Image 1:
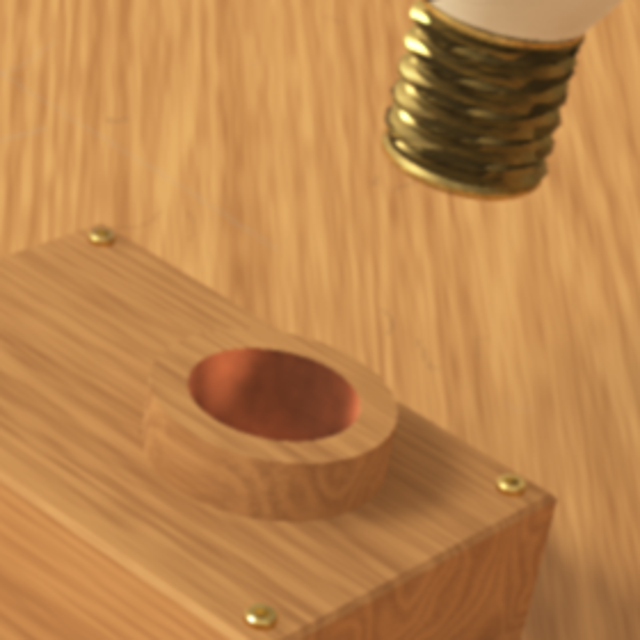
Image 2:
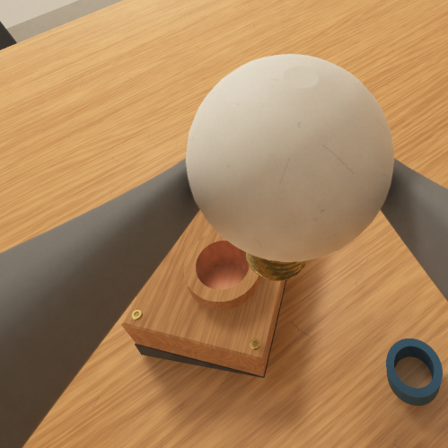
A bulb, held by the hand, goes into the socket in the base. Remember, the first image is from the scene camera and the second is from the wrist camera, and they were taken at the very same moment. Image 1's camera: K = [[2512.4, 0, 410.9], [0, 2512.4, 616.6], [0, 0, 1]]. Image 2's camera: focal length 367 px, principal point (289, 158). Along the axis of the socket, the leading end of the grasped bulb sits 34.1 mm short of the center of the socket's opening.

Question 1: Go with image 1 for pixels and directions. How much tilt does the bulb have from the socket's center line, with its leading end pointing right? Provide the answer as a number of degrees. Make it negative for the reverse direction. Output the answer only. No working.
-3
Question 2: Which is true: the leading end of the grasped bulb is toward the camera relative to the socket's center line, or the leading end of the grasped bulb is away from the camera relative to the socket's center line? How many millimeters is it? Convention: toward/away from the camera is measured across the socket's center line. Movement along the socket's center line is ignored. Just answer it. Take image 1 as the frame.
19.5 mm away
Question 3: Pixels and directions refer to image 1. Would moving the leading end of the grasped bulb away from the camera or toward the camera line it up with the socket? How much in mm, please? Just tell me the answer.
19.5 mm toward
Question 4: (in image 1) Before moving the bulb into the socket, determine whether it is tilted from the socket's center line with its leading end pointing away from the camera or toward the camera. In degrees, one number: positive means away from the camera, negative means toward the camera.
-1
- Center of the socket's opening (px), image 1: (274, 393)
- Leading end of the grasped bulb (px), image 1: (460, 162)
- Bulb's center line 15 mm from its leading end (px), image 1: (485, 70)
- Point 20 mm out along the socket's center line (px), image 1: (295, 277)
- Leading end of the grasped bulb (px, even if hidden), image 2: (277, 252)
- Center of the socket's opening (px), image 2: (222, 263)
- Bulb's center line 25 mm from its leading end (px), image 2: (281, 220)
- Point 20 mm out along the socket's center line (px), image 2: (219, 243)
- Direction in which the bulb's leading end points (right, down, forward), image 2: [-0.09, 0.65, 0.76]
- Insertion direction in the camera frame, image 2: [-0.06, 0.68, 0.73]
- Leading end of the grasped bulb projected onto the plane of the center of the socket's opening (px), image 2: (274, 287)
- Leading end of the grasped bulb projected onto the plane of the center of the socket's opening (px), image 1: (418, 357)
